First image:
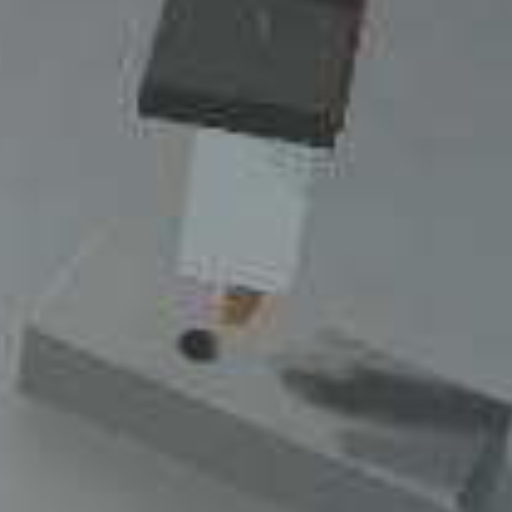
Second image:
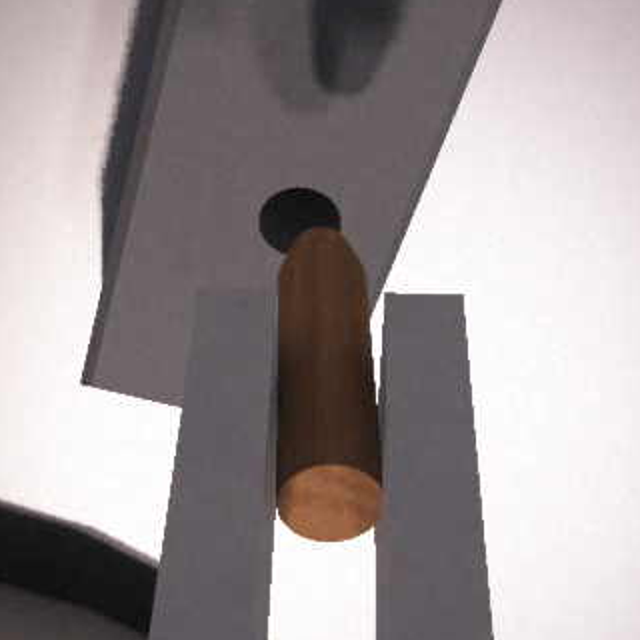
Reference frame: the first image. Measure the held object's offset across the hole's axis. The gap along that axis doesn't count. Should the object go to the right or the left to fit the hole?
It should go to the left.
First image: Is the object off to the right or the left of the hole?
It's off to the right.
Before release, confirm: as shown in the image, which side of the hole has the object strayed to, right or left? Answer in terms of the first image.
Right
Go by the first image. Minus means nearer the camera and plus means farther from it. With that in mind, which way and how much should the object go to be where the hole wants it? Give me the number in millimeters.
+2.2 mm
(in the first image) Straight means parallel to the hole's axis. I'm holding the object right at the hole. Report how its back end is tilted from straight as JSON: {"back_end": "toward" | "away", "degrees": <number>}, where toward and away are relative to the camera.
{"back_end": "toward", "degrees": 3}
